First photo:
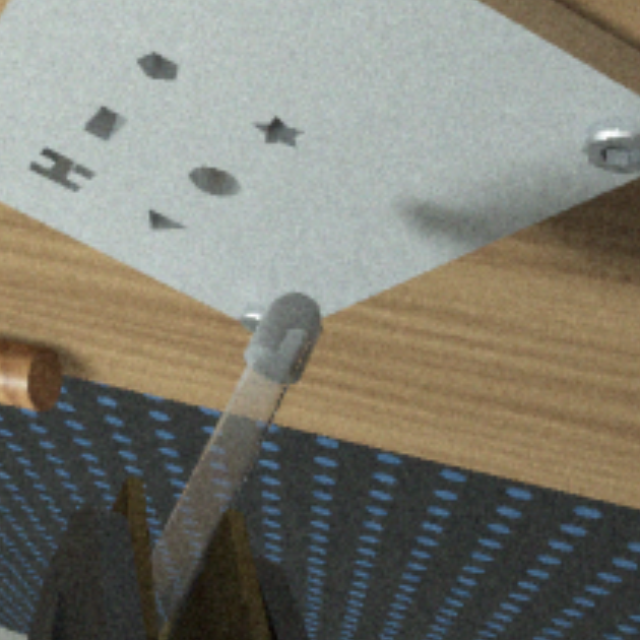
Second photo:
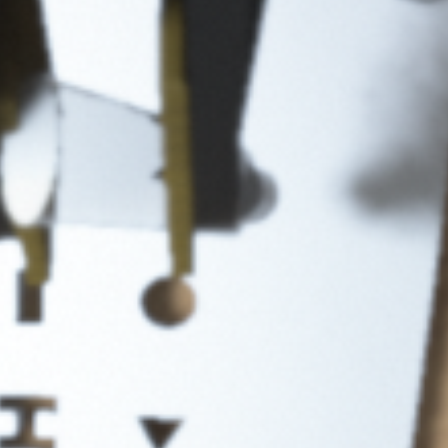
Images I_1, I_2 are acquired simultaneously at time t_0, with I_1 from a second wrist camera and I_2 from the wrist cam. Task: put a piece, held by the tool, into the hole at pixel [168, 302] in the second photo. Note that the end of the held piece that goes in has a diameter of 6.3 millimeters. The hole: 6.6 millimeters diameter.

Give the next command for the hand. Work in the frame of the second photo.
Tilt the piece's rear end 11° right and 3° down in the image, pivoting on its leading end. Shift the piece 10 mm left and 13 mm down in the image. Then push it straight in.
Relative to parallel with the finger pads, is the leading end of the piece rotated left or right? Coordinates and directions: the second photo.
right
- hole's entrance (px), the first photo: (214, 182)
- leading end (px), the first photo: (301, 304)
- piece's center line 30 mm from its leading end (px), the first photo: (183, 548)
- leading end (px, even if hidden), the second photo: (252, 196)
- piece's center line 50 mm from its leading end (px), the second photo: (43, 150)
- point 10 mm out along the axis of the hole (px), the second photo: (156, 309)
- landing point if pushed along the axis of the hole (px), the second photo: (261, 197)
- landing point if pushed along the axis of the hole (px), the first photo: (335, 177)
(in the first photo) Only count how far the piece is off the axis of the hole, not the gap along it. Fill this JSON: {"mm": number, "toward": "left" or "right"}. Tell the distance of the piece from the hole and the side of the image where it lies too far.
{"mm": 13, "toward": "right"}
